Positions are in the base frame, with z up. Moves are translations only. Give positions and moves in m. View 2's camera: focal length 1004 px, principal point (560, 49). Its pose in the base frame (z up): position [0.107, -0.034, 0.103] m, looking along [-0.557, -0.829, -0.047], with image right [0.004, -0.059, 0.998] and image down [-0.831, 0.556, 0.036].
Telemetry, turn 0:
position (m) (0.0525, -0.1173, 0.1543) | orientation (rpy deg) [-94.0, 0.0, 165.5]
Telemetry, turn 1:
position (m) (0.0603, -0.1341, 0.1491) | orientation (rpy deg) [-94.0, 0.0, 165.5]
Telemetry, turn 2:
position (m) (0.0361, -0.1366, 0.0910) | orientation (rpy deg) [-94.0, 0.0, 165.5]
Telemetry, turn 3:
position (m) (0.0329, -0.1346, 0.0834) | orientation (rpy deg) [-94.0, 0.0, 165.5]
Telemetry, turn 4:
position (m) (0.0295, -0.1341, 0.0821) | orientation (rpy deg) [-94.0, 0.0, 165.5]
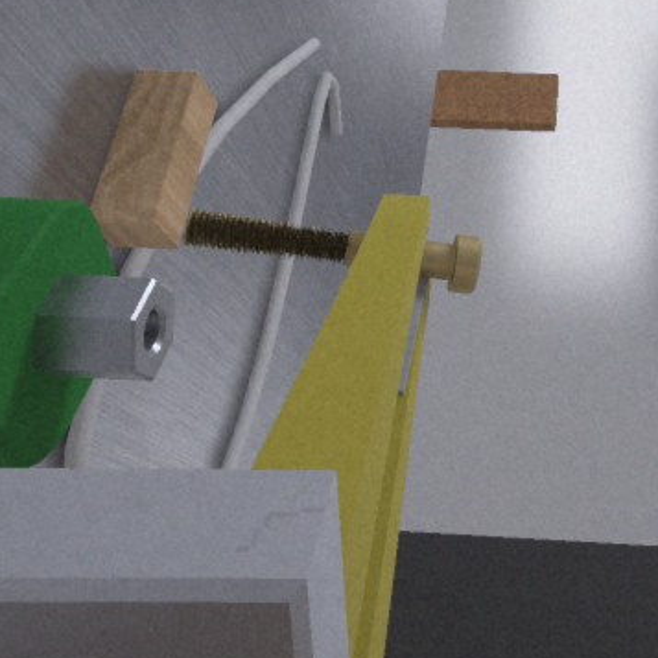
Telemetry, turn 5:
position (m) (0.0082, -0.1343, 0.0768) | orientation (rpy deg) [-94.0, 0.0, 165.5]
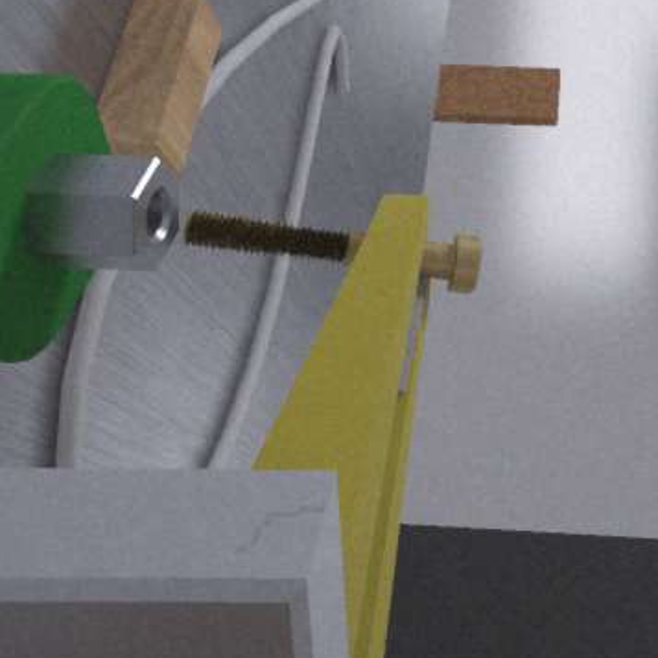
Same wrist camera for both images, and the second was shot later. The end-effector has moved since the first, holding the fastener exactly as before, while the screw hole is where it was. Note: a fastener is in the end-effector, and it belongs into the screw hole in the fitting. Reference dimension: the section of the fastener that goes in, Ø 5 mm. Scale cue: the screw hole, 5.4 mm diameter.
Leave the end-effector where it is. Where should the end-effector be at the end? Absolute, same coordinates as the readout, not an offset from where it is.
(0.0082, -0.1343, 0.0768)

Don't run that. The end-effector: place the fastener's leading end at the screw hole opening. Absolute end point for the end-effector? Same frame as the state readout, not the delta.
(0.0141, -0.1301, 0.0761)

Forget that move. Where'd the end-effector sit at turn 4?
(0.0295, -0.1341, 0.0821)
